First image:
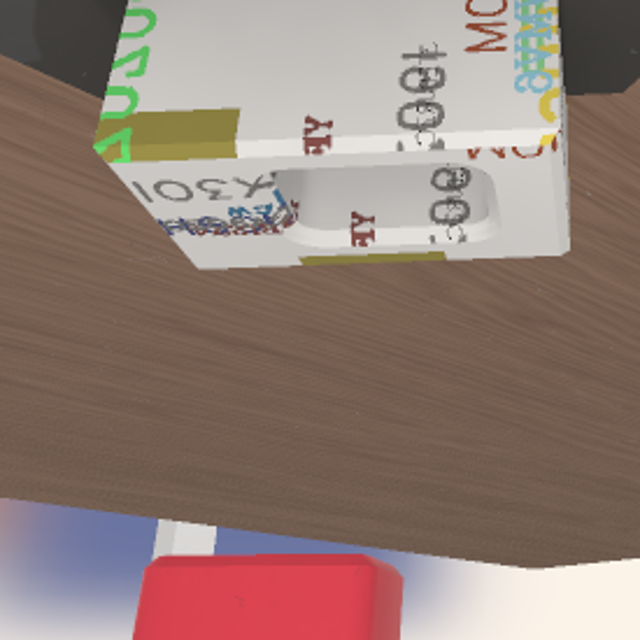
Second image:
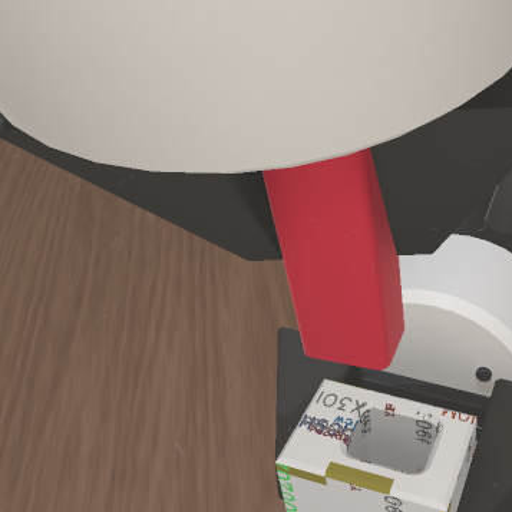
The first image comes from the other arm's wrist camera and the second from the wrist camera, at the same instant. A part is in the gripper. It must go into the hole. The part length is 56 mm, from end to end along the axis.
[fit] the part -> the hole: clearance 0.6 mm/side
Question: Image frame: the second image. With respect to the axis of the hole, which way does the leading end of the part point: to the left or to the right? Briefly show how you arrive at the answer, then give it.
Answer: Leading end at (355, 341)
30 mm back along its center line: (338, 233)
If it were straight, that would be at (345, 229)
The difference has a component of 6.5 px to the left
At about 5.36 px/mm, that's 6.5 / 5.36 = 1.2 mm
Its rear end leans asin(1.2 / 30) = 2° that way, so its leading end points to the right
=> Right
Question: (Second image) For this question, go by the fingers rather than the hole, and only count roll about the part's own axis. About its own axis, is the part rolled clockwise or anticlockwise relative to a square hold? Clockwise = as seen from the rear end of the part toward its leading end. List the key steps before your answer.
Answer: Across its leading end, its midline runs from (318, 334) to (393, 348)
Square in the fingers, that would run from (315, 342) to (395, 341)
So it's rolled about 14° clockwise
=> Clockwise
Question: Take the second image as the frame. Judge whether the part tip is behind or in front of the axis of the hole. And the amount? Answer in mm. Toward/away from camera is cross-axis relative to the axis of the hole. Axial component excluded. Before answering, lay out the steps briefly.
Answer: The second image: leading end at (355, 341), hole at (392, 435)
The first image: leading end at (281, 561), hole at (383, 208)
Let g be the gap along the axis, d the offset away from the second image's camera, and s the offset to the right in the second image
s ≈ -6.9 mm
In the second image it looks 20.3 mm out along the axis: 0.6 g + 0.8 d + 0.03 s = 20.3
In the first image it looks 30.4 mm out along the axis: 0.9 g - 0.34 d - 0.26 s = 30.4
Solving: g = 32.3 mm, d = 1.4 mm
=> 1.4 mm behind
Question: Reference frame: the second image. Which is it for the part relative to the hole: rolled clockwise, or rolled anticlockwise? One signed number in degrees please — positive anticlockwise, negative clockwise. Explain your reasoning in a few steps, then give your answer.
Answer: Across its leading end, its midline runs from (318, 334) to (393, 348)
Matched to the hole, that would run from (319, 333) to (393, 350)
So it's rolled about 2° anticlockwise
=> 2
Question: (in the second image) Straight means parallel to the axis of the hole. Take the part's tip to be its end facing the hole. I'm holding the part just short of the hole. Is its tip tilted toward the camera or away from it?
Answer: Away from the camera.
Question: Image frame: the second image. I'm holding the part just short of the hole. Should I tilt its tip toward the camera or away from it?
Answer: Toward the camera.
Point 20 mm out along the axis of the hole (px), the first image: (368, 409)
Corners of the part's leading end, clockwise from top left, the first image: (152, 555), (363, 553), (397, 567), (209, 569)
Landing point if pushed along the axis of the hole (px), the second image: (364, 433)
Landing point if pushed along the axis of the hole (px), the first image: (318, 217)
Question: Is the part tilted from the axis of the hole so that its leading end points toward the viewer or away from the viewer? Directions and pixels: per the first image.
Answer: Toward
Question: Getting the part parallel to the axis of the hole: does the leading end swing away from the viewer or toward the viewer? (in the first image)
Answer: Away
